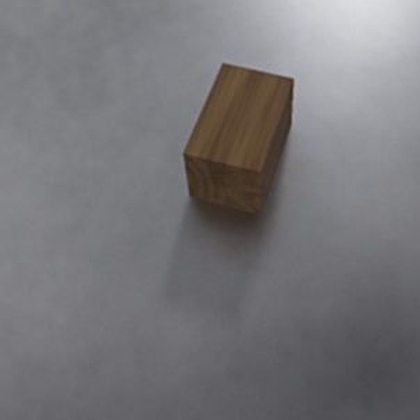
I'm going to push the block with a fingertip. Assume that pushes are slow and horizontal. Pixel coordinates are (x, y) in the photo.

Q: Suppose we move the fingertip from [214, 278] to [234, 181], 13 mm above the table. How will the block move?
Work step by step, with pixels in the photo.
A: In the photo, it goes mostly up.
The center of mass is at [241, 138].
The push's line passes through the center of mass.
Pushing up, through the center of mass, slides it with almost no turn.
Answer: It slides along with almost no turn.
